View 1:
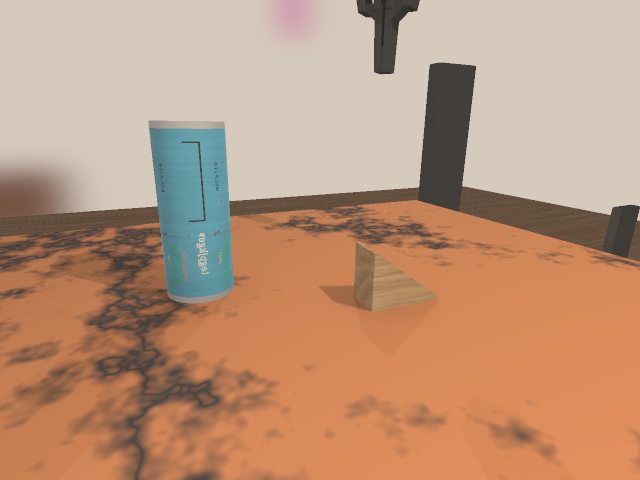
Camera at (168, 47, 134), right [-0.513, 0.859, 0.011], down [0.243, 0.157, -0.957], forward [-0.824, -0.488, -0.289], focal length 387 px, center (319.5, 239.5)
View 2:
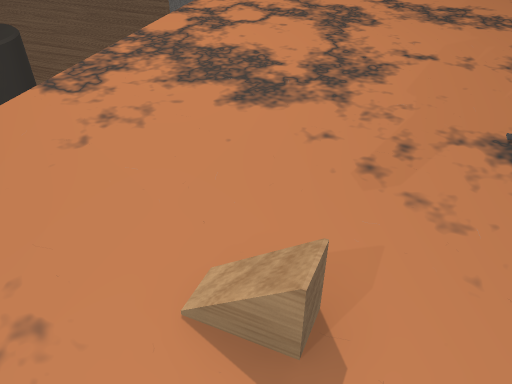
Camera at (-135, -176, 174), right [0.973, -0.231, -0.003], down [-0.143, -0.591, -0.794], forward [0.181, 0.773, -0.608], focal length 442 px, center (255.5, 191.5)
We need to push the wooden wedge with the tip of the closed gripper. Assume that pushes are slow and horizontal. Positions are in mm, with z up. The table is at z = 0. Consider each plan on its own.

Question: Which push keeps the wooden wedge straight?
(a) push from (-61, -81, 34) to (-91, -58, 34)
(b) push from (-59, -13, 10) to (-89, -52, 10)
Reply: (a)

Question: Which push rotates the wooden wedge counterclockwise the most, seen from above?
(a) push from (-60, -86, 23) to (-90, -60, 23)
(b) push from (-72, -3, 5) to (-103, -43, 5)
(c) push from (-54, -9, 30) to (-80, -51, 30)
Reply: (b)

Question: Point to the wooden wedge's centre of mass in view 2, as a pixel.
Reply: (268, 296)

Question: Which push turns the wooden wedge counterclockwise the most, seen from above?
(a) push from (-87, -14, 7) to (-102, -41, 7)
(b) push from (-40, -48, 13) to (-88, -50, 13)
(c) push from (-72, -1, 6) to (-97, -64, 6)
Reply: (a)
